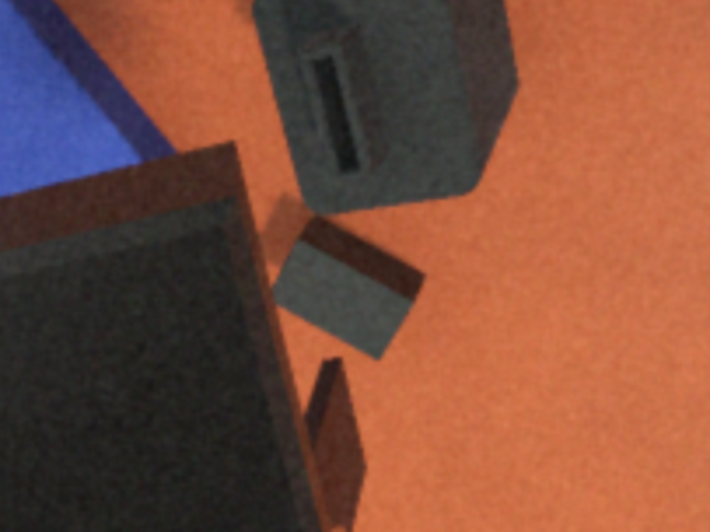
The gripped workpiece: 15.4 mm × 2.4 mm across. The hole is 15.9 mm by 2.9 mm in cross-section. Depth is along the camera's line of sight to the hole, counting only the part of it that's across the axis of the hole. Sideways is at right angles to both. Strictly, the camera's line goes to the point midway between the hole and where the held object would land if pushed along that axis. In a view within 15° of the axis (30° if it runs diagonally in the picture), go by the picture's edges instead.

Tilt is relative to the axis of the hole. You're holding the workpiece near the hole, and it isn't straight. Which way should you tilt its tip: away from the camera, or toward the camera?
toward
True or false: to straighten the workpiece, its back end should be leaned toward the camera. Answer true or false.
false
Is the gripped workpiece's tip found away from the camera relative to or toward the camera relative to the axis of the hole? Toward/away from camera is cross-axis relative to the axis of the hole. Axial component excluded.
away
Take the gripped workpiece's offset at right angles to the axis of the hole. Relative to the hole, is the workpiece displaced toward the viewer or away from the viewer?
Away from the viewer
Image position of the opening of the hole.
[335, 116]
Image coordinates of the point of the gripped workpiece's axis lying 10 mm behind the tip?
[332, 460]
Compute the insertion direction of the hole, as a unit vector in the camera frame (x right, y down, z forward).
[0.34, -0.48, 0.81]
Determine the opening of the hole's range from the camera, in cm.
15.7 cm
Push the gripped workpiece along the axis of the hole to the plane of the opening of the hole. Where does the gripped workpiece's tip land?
[405, 286]
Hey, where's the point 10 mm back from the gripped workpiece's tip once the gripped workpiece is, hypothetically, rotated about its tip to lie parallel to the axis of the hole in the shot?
[323, 461]
